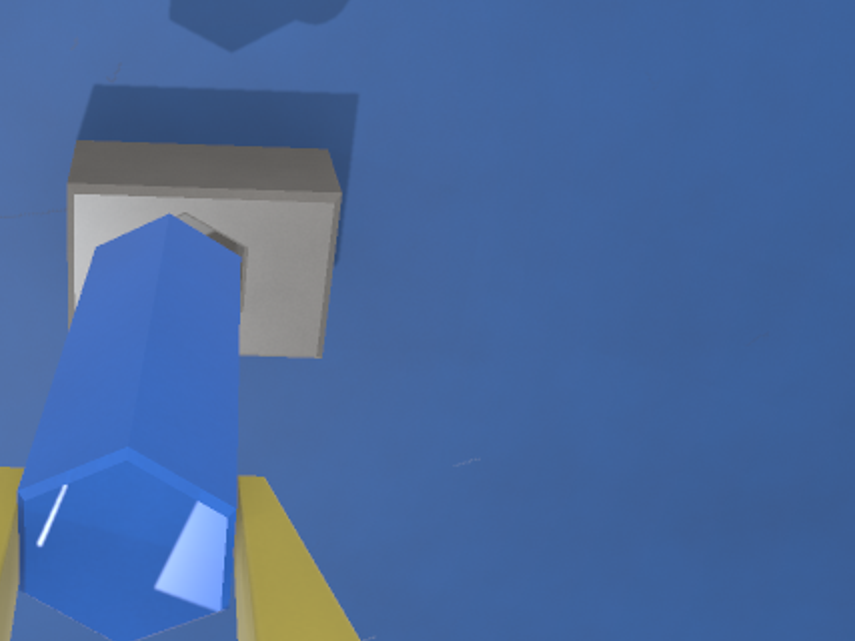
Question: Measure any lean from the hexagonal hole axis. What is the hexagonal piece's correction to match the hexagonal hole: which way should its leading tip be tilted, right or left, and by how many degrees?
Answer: Left, 4 degrees
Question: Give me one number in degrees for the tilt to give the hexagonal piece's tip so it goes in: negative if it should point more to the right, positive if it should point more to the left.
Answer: +4°
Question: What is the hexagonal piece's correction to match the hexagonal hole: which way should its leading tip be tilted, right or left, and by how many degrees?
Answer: Left, 4 degrees
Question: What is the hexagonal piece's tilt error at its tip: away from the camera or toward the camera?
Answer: The tip is off by 4° away from the camera.
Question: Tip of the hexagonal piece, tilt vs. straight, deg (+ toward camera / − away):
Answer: -4°
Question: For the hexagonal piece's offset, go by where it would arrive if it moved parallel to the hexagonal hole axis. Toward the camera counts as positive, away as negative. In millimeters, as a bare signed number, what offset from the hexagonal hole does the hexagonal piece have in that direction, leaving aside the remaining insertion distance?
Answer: 24
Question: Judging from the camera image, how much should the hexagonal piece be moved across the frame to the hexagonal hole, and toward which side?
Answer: 4 mm toward the right
